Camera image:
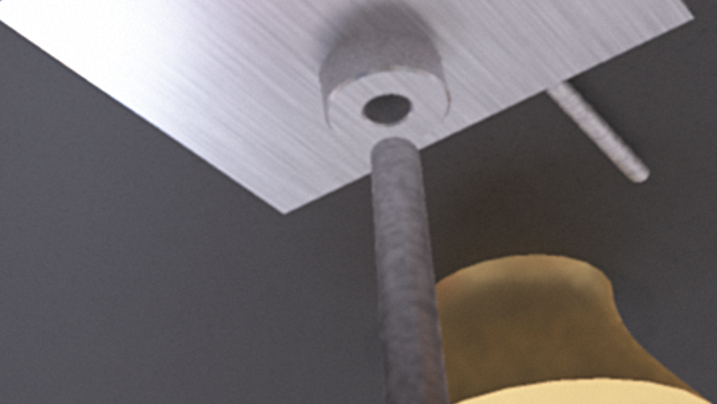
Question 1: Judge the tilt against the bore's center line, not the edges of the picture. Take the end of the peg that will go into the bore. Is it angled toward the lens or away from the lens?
Away from the lens
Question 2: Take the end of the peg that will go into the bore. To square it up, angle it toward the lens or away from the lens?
Toward the lens
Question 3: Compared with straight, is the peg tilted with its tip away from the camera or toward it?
It's tilted with its tip away from the camera.
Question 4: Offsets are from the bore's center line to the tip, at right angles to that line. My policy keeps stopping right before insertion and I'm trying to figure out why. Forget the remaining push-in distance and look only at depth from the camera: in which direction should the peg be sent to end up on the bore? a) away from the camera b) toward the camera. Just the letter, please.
a
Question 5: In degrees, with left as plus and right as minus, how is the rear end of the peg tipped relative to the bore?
+4°
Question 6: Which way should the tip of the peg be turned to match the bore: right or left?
Left
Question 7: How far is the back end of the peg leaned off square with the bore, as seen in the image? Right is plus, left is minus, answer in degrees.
-4°
